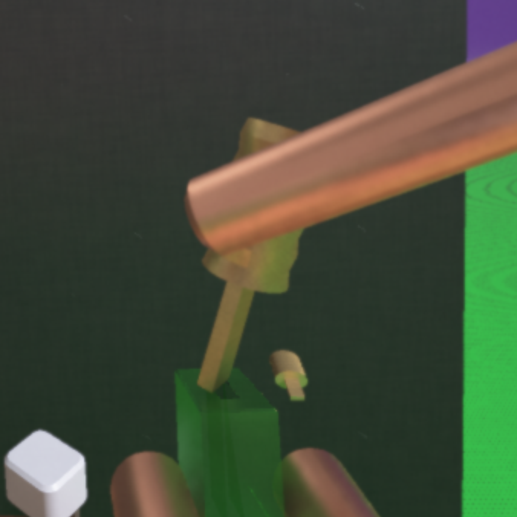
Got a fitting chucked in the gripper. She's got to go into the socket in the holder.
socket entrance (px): (221, 387)
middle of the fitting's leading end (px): (213, 382)
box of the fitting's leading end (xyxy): [197, 371, 227, 392]
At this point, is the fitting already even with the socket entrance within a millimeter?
yes
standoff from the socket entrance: 0.9 mm
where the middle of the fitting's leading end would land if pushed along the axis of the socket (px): (213, 387)
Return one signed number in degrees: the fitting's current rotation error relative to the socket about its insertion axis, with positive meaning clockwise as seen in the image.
33.9
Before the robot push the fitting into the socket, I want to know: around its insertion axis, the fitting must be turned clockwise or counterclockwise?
Counterclockwise
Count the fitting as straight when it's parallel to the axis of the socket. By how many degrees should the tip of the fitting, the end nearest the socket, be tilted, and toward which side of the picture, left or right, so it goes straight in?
19.0° to the right
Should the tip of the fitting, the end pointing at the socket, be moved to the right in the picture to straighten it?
Yes
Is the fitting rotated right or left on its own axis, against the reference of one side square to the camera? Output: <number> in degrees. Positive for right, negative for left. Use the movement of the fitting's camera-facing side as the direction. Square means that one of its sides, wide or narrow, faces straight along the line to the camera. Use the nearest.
-12.7
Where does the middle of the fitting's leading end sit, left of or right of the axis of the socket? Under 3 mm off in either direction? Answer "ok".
ok
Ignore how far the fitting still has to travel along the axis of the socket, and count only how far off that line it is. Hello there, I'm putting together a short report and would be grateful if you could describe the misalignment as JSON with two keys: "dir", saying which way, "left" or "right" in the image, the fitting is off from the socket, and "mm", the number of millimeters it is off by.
{"dir": "left", "mm": 1.4}
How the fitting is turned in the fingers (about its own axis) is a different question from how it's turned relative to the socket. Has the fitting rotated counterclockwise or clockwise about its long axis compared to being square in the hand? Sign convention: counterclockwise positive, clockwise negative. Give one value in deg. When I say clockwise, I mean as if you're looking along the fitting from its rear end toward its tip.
-0.3
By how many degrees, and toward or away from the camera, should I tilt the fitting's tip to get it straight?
3.0 degrees, toward the camera.
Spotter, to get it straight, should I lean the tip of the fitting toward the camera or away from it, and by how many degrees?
Toward the camera, 3.0°
